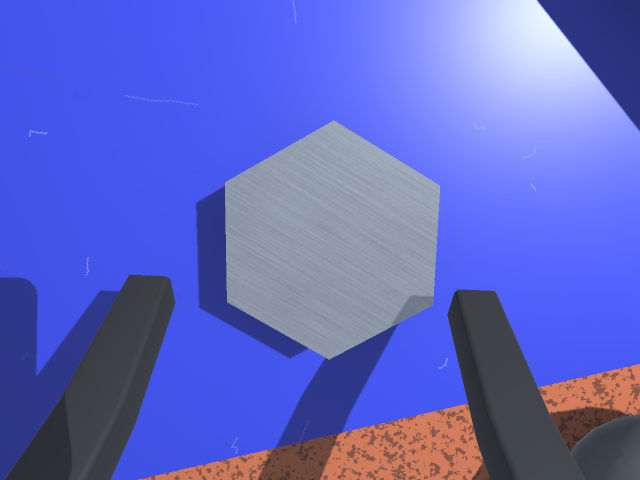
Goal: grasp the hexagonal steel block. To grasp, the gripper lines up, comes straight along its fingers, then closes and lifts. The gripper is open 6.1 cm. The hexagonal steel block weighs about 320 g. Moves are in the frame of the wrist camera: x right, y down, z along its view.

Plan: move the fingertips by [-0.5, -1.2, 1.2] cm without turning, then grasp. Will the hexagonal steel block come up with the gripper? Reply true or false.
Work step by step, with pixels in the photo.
Open fingertips: [165, 238] and [415, 249]
Their height above the table: 1.6 cm
Way in: a finger hits the hexagonal steel block at [434, 276].
Answer: false

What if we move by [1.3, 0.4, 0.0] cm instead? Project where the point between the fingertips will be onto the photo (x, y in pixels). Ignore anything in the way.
[371, 318]

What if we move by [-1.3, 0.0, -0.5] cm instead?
[252, 300]

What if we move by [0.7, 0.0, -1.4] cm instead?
[348, 308]
